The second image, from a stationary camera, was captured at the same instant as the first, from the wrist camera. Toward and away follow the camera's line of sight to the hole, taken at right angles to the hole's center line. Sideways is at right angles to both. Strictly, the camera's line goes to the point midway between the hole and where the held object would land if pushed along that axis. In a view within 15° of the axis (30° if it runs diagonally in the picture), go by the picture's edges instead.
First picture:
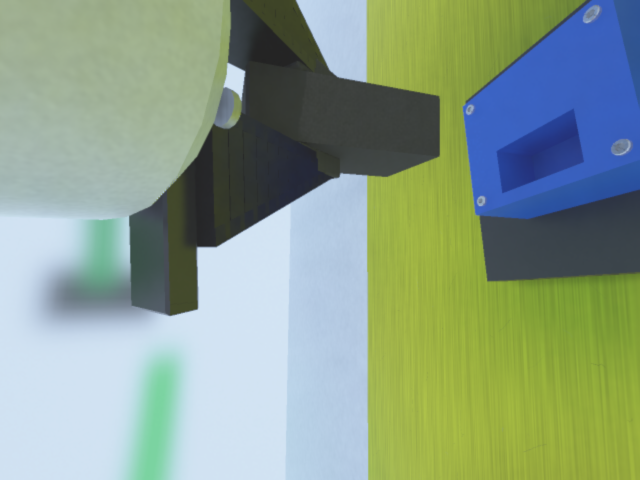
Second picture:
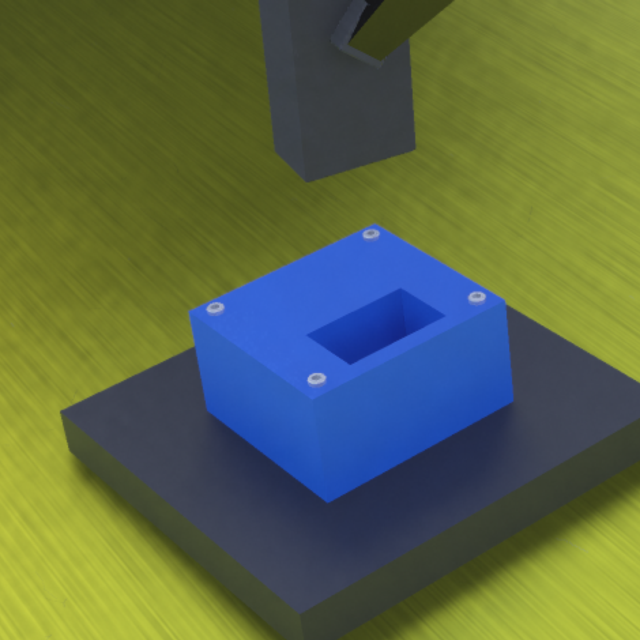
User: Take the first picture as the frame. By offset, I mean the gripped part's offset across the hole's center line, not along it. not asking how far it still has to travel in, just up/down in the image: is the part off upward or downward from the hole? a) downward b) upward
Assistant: a

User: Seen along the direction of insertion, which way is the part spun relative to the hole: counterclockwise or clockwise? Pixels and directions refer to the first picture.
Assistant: It's spun clockwise.

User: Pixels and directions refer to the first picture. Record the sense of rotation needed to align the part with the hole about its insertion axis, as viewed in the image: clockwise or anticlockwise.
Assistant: anticlockwise

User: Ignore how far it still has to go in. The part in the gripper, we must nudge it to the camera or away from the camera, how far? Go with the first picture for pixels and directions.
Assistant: To the camera, 2 mm.

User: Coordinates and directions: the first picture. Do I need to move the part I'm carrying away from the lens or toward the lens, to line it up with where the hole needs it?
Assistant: I need to move it toward the lens.

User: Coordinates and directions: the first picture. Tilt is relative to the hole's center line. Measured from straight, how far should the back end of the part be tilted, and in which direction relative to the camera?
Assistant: 2°, away from the camera

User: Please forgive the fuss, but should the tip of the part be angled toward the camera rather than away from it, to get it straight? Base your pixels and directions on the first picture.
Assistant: Yes
